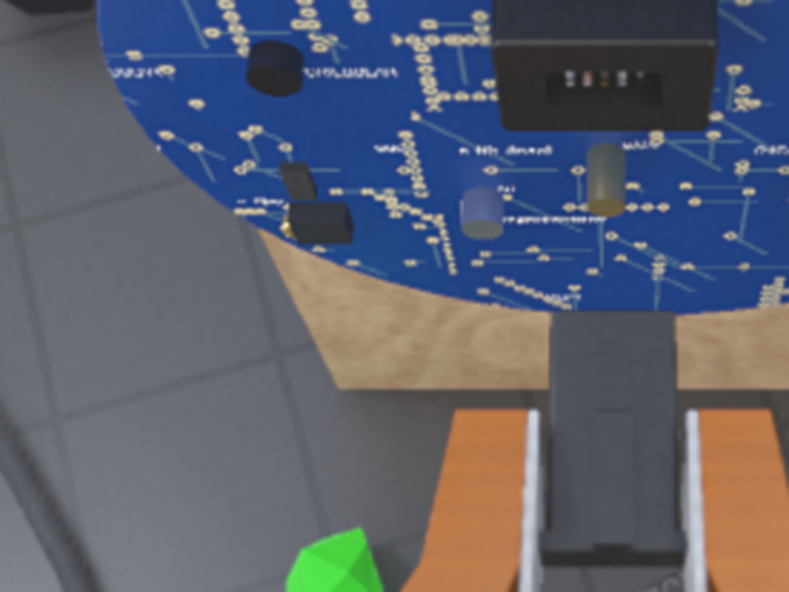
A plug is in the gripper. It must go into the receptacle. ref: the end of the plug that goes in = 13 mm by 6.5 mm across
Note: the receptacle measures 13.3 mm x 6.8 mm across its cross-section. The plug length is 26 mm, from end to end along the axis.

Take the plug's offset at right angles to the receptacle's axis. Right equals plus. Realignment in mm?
-0.9 mm
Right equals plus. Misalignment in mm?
0.9 mm
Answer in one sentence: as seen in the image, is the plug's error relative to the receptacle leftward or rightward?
Its error is rightward.
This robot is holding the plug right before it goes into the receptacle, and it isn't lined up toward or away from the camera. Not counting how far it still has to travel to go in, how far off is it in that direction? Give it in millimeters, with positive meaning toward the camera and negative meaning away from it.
+3.0 mm
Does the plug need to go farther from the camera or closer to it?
Farther from the camera, by 3.0 mm.
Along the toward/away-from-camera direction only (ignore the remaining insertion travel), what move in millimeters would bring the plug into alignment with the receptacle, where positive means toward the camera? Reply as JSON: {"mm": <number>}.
{"mm": -3.0}
